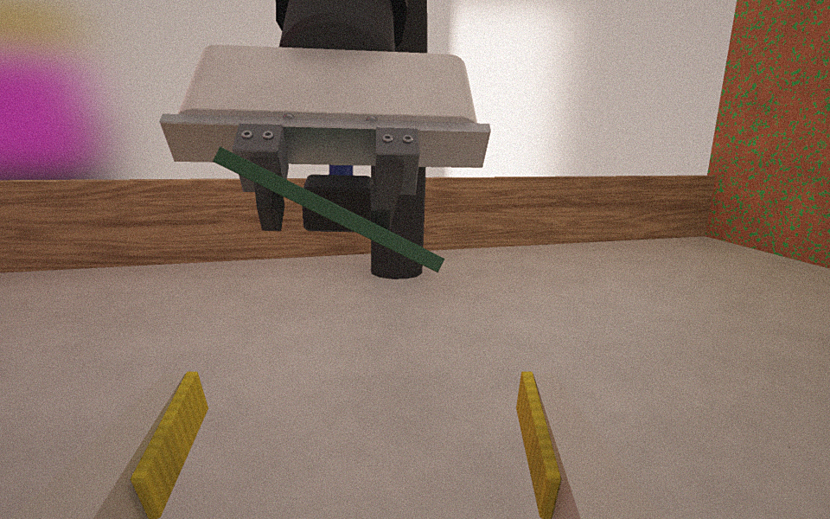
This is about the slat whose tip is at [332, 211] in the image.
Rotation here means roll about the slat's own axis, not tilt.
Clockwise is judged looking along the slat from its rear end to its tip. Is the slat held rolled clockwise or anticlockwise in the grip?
anticlockwise
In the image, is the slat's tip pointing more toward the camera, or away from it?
toward
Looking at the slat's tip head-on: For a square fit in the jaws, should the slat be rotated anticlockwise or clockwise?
anticlockwise
